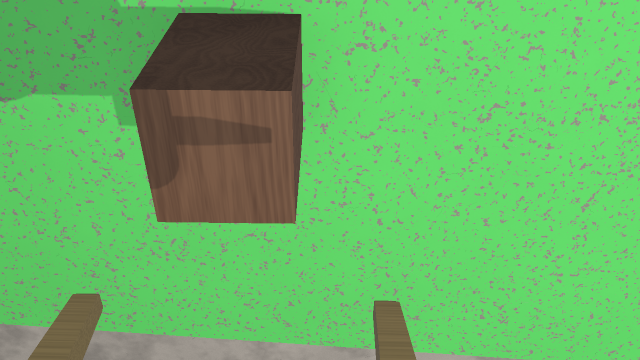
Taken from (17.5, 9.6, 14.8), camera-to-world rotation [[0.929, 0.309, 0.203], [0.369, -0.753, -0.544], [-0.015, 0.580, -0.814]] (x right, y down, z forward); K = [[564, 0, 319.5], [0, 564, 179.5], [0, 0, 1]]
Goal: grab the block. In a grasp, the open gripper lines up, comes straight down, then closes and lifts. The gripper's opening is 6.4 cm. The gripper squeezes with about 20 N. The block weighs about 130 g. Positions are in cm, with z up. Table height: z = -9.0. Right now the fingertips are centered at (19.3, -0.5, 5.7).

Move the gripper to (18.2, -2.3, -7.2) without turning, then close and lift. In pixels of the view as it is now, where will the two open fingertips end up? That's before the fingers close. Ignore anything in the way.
(166, 95) and (313, 99)

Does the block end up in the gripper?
Yes.

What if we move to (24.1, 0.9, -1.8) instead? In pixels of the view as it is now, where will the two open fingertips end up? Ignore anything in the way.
(316, 148) and (500, 152)

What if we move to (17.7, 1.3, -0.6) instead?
(125, 90) and (336, 95)

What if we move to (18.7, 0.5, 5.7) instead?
(81, 264) and (368, 271)

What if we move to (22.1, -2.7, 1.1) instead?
(219, 259) and (411, 264)
